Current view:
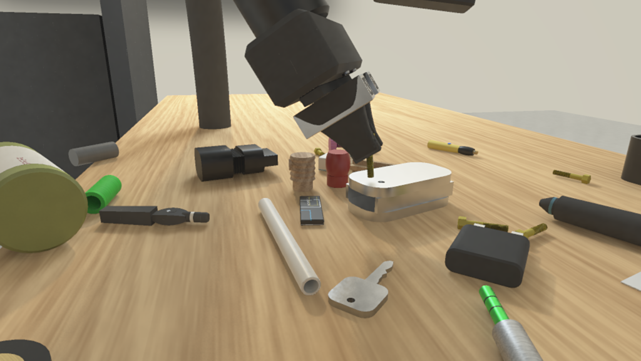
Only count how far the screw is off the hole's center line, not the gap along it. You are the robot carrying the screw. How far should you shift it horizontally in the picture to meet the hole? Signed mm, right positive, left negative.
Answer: +7.7 mm
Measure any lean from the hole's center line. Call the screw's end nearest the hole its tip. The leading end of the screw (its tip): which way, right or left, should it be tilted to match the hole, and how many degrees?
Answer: Left, 5.7°
